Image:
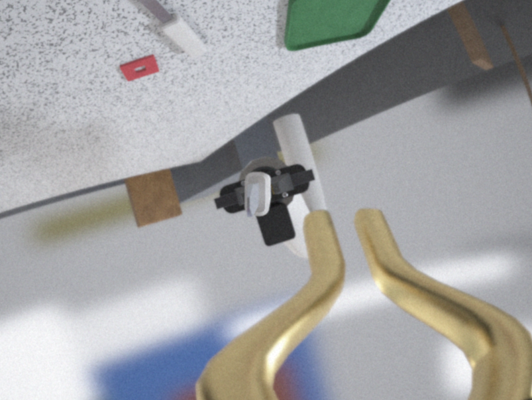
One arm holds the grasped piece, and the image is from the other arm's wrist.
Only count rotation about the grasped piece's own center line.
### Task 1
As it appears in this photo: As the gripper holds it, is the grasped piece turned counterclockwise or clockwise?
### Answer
Clockwise
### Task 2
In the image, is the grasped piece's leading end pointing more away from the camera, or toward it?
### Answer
Toward
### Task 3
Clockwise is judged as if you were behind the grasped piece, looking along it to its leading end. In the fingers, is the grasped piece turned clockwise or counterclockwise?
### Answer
Counterclockwise
